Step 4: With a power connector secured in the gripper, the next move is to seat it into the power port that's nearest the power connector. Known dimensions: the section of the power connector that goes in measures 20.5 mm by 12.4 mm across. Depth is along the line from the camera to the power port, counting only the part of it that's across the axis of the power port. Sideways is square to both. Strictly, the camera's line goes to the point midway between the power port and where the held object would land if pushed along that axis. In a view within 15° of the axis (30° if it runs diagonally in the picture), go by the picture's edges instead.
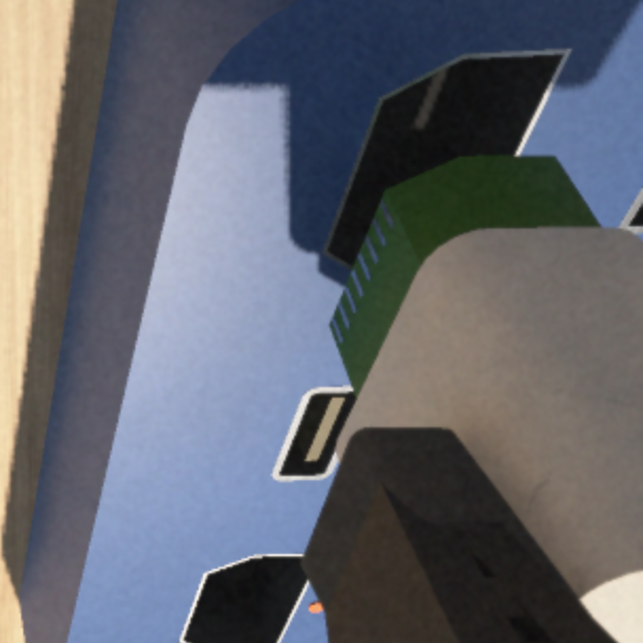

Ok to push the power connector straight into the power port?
No. Shift the power connector 3.3 mm to the right and 4.1 mm nearer to the camera. Then guide it straight in.

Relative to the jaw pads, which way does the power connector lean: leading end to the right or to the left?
Right

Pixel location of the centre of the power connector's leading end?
(425, 259)

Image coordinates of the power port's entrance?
(429, 176)

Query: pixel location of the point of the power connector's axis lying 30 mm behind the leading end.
(544, 508)

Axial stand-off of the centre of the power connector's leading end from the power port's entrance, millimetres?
4.7 mm

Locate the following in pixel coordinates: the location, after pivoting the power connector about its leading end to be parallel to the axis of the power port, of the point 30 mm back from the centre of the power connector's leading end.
(562, 506)

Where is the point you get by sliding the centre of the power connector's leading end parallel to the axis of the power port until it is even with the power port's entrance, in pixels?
(408, 228)

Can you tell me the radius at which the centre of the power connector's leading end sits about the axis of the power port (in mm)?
5.3 mm
